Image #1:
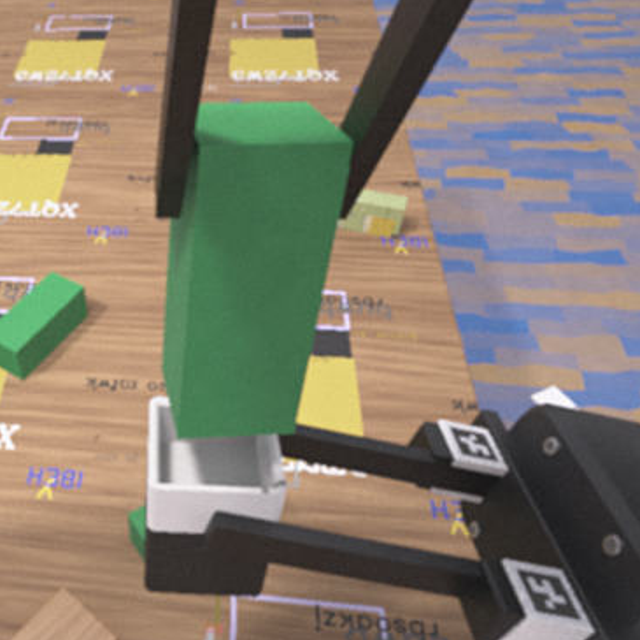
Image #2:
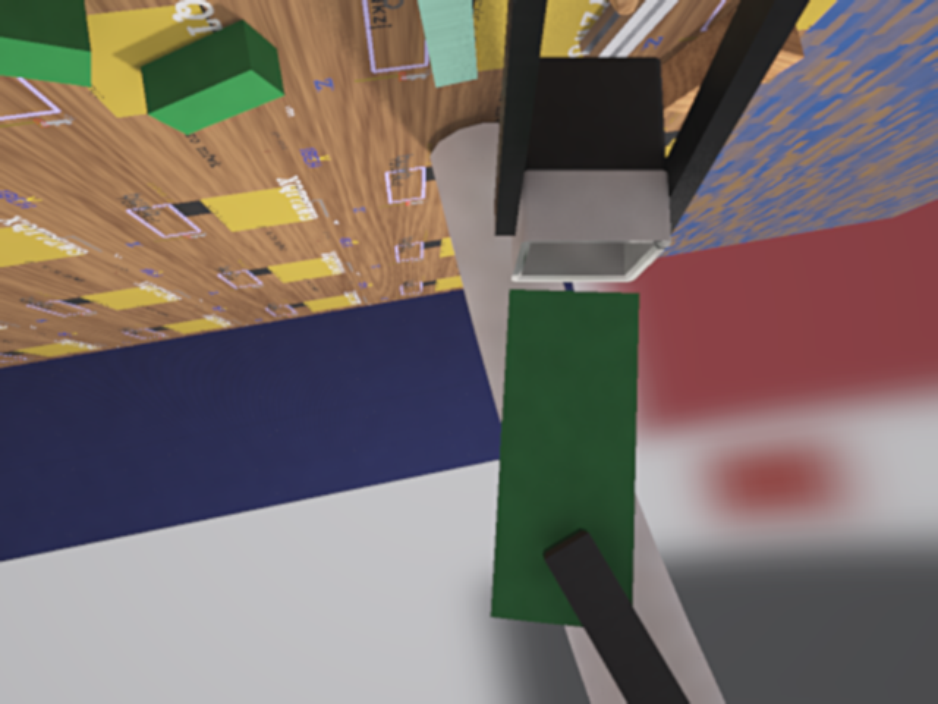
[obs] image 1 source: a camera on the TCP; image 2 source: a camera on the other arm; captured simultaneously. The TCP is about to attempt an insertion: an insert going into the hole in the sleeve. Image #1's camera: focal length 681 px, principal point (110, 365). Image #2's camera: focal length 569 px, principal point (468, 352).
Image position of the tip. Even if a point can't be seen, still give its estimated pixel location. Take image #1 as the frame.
(223, 399)
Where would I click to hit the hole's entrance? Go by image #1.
(213, 441)
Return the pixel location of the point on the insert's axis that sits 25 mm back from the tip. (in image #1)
(234, 315)
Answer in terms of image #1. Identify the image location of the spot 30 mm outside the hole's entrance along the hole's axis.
(225, 350)
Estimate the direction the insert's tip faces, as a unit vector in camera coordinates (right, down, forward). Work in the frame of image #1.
[0.00, 0.82, 0.58]
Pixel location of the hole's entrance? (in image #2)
(583, 263)
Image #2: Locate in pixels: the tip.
(570, 306)
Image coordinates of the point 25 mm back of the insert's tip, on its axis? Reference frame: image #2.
(566, 409)
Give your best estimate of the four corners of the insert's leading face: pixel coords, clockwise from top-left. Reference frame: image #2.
(509, 288), (639, 292), (622, 320), (515, 316)
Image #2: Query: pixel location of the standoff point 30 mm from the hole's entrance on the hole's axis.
(586, 383)
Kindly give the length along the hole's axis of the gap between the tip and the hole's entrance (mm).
11.3 mm
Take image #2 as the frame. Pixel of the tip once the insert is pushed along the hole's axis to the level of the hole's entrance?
(569, 261)
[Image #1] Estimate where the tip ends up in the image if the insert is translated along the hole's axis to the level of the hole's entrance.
(219, 431)
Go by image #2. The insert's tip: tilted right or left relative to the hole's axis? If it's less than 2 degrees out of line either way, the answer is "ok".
Right
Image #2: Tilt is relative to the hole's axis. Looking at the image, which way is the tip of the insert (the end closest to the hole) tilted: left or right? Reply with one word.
right
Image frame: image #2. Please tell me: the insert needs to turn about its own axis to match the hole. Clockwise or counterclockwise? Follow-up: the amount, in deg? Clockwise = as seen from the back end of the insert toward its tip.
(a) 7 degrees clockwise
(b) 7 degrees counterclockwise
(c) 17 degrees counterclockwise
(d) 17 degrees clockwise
a
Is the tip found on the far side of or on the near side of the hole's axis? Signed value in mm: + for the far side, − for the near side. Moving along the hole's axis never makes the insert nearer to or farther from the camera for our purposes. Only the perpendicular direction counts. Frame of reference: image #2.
-2.4
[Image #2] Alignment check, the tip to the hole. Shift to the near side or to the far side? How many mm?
Far side, 2.4 mm
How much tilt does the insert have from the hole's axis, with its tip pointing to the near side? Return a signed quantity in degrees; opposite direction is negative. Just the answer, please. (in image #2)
-1
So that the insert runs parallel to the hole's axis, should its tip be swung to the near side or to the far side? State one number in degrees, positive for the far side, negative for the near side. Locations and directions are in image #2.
-1
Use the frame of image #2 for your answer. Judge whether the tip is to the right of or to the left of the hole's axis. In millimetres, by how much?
Left, 3.4 mm
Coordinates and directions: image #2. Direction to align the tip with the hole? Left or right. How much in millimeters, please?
Right, 3.4 mm
